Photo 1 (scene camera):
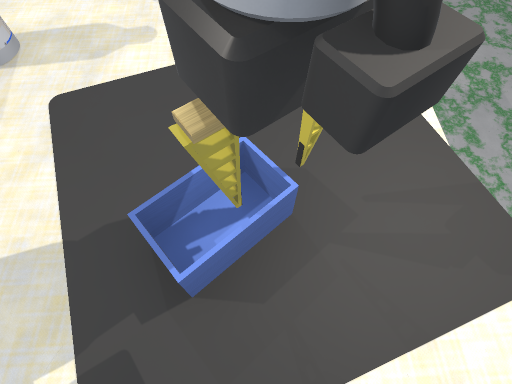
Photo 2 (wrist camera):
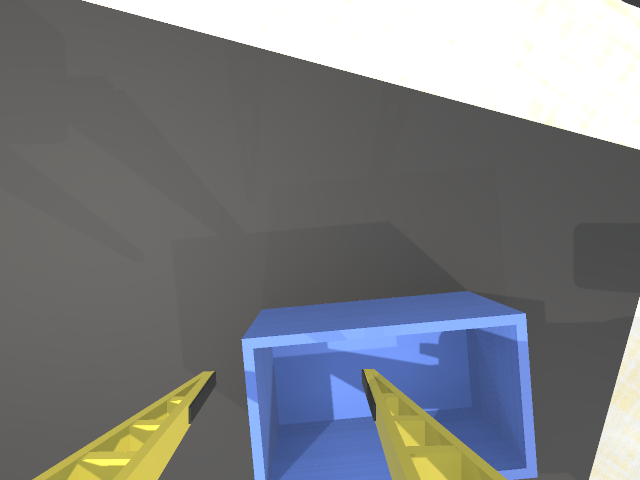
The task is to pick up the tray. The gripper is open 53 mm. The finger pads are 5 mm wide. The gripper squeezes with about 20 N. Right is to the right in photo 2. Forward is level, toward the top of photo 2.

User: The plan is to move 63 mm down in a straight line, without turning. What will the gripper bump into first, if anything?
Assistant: The tray
